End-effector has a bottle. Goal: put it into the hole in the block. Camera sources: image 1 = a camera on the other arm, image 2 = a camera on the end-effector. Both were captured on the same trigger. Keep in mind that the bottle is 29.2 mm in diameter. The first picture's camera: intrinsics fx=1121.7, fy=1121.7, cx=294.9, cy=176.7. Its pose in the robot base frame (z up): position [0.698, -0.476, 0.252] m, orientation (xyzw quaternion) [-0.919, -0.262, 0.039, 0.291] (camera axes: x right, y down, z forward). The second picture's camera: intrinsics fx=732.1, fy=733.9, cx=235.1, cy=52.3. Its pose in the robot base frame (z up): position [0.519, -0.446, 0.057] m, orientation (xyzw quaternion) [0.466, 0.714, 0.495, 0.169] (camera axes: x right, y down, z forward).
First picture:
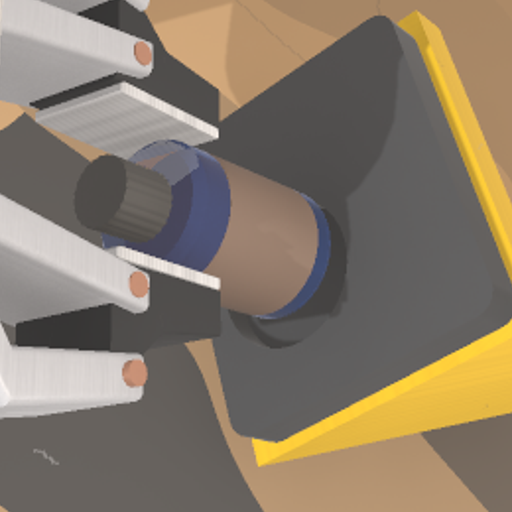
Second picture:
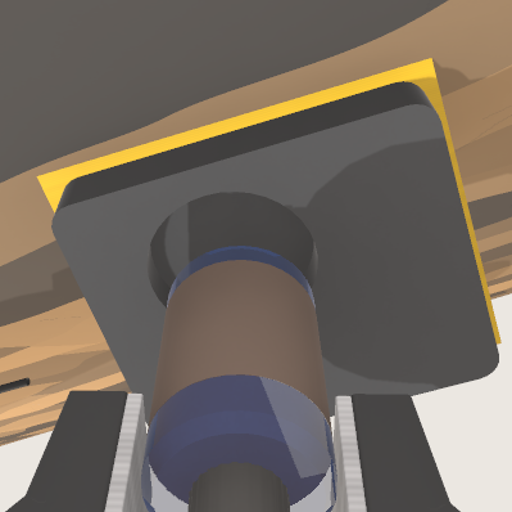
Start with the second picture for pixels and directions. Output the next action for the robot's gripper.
Move the bottle 0.43 cm toward the viewer. Then slide it straight in.

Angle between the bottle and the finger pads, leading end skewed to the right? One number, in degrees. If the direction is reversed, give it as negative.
-1

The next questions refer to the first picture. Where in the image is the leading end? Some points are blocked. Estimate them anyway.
(283, 256)

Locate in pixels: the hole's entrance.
(283, 272)

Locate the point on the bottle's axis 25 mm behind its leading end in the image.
(208, 229)

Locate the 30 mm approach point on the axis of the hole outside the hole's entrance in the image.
(197, 238)

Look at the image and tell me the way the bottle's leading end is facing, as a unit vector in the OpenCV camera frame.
[0.61, 0.27, 0.74]

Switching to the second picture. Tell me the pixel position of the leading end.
(241, 301)

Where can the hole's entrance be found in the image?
(232, 265)

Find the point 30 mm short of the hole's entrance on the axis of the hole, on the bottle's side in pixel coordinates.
(234, 378)

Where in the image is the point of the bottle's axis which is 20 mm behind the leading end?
(240, 377)

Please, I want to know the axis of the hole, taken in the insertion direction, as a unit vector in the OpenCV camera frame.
[-0.01, -0.36, 0.93]

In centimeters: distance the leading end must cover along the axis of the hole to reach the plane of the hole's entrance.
0.59 cm

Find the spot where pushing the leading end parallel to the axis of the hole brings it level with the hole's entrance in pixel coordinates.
(240, 282)

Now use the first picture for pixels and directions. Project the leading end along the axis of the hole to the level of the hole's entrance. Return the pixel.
(298, 262)
